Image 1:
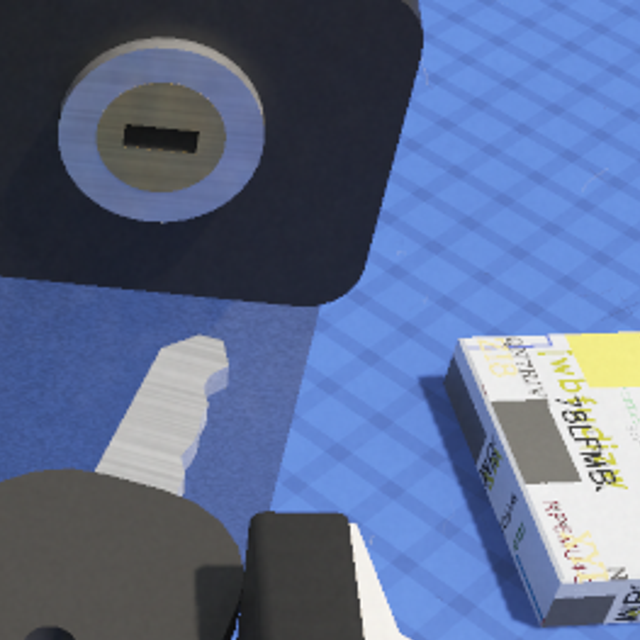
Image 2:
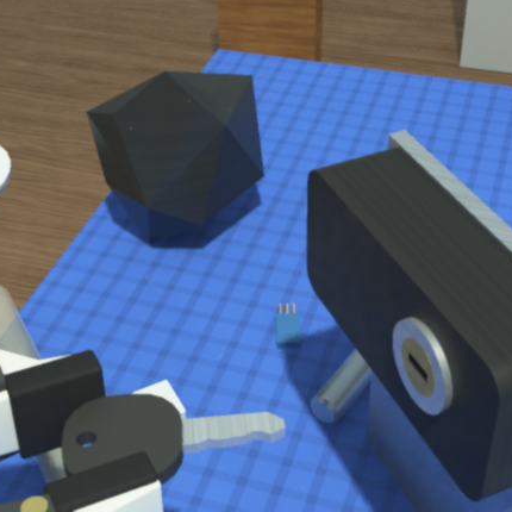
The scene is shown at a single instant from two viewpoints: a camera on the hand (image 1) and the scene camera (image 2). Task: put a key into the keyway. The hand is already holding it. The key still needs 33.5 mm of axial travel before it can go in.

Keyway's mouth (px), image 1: (160,138)
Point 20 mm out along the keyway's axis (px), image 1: (156,263)
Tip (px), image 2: (284,427)
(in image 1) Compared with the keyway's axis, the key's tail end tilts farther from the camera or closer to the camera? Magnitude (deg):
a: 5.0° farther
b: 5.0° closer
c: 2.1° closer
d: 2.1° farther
c
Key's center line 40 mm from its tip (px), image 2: (81,445)
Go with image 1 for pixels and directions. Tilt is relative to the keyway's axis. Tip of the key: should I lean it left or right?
Left.
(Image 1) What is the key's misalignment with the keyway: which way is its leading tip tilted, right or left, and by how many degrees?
Right, 17.9 degrees
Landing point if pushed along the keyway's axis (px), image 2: (430,376)
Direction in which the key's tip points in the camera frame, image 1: [0.36, -0.69, 0.63]
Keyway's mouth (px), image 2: (417,367)
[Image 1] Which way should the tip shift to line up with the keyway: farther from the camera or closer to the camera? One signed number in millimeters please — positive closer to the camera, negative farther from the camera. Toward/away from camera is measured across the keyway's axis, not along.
-1.4
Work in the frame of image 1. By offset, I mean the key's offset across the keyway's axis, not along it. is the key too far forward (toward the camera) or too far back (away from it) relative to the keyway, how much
too far forward, 1.4 mm
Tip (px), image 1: (210,348)
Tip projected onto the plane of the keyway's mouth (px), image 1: (211,127)
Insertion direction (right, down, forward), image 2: [0.92, -0.26, 0.29]
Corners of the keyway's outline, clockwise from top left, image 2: (409,351), (427,374), (426,383), (408,360)
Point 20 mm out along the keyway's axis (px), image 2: (333,396)
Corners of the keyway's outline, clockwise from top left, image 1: (125,123), (199,131), (195,153), (122,146)
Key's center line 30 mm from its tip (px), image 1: (91,579)
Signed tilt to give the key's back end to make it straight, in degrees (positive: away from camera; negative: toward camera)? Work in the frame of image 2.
-11.4°
